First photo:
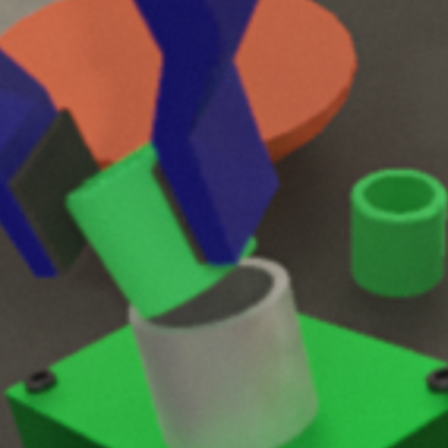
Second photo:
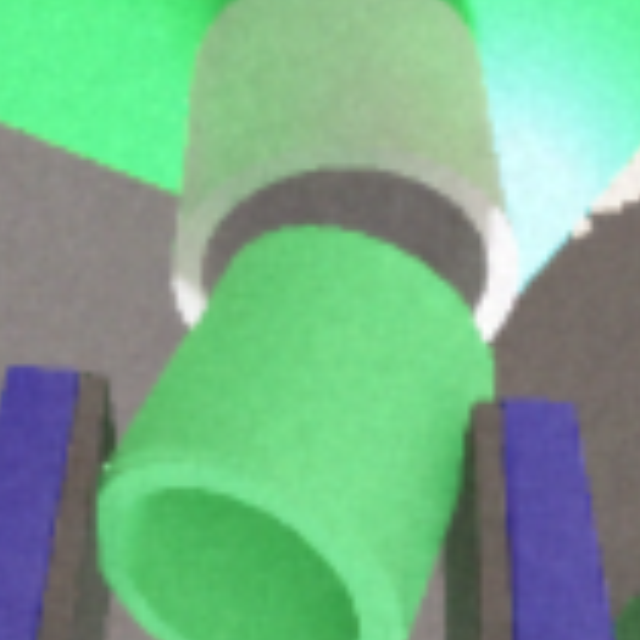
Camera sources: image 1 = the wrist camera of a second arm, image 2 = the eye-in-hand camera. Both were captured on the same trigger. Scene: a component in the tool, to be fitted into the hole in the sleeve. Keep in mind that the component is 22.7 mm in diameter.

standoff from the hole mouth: 4 mm
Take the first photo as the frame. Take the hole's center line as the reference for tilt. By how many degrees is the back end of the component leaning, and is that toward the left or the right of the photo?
18°, toward the left.
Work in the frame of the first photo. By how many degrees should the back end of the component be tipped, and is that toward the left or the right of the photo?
18°, toward the right.
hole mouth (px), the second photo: (345, 277)
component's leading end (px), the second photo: (352, 344)
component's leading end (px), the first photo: (197, 279)
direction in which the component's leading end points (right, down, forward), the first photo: [0.54, 0.83, 0.16]
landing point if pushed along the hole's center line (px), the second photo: (350, 302)
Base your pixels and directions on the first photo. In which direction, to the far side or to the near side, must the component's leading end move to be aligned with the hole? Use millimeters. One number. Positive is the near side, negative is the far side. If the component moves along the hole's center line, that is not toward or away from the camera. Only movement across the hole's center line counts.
-3
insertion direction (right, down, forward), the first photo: [0.24, 0.89, 0.39]
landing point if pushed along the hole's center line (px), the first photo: (203, 302)
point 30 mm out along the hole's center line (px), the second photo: (360, 634)
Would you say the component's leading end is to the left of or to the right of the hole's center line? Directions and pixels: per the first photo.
left
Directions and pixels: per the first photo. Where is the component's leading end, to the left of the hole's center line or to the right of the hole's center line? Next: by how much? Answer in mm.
left, 1 mm
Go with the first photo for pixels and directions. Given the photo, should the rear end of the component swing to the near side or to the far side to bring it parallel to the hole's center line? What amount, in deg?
near side, 13°
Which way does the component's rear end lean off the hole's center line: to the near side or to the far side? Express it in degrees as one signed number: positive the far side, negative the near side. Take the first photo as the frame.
13
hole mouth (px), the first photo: (207, 295)
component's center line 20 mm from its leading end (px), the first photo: (131, 177)
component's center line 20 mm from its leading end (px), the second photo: (251, 552)
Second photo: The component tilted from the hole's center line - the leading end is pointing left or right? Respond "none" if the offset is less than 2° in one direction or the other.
right
